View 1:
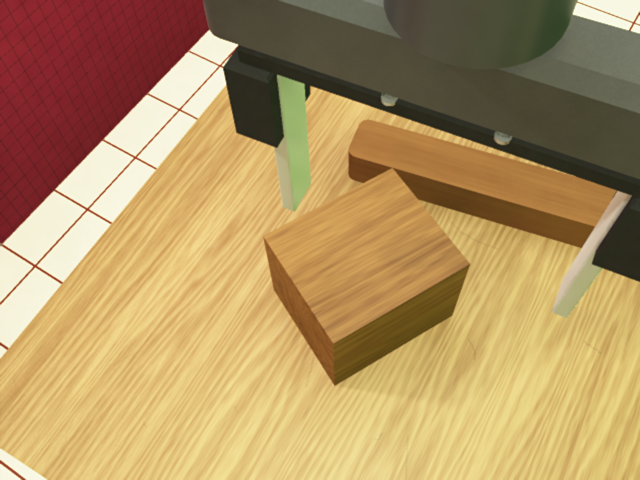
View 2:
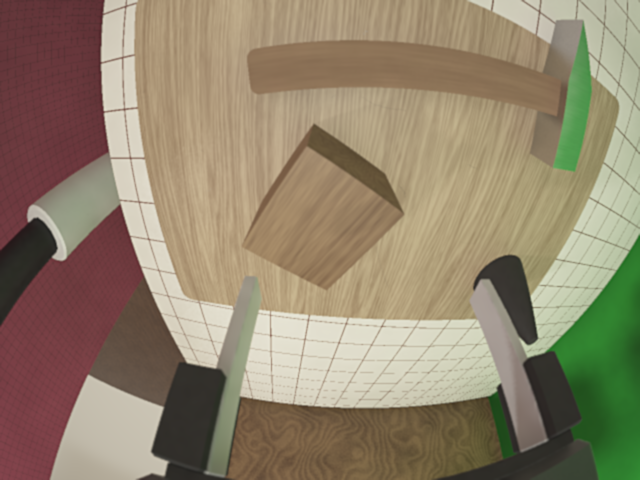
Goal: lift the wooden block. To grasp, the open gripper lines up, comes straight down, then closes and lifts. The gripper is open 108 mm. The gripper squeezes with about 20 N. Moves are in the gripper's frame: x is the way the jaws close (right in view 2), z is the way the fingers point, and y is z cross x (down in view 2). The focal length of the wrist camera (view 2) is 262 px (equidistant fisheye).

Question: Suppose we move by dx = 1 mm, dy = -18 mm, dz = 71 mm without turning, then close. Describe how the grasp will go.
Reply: A finger hits the wooden block on the way in.
